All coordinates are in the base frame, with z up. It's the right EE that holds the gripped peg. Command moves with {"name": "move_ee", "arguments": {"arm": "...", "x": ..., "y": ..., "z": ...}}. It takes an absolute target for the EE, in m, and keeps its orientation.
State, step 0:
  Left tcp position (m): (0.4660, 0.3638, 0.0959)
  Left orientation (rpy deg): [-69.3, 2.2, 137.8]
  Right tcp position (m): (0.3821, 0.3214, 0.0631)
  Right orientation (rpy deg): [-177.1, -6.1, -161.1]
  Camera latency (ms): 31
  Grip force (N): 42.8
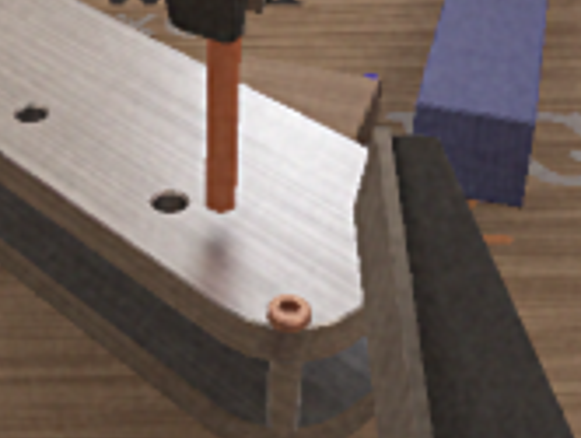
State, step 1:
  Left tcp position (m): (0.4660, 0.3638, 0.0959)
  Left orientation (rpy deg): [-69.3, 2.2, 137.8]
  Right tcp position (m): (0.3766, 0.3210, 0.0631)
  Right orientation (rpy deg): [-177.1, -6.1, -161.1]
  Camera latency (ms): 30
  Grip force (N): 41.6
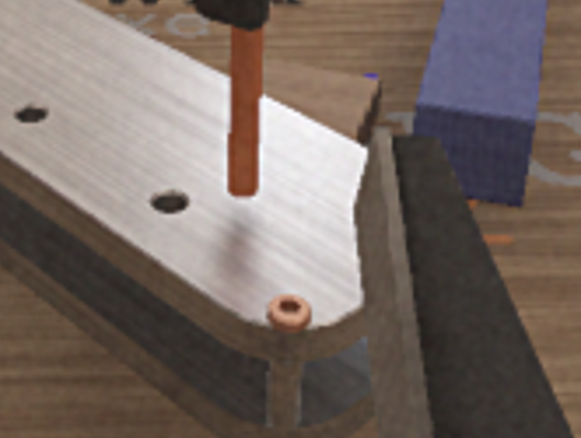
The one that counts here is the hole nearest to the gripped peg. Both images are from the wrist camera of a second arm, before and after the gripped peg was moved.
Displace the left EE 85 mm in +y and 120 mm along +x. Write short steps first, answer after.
Now at (0.4660, 0.3638, 0.0959)
Move by (0.1200, 0.0850, 0.0000)
x: 0.4660 + 0.1200 = 0.5860
y: 0.3638 + 0.0850 = 0.4488
z: 0.0959 + 0.0000 = 0.0959
Final answer: {"name": "move_ee", "arguments": {"arm": "left", "x": 0.5860, "y": 0.4488, "z": 0.0959}}
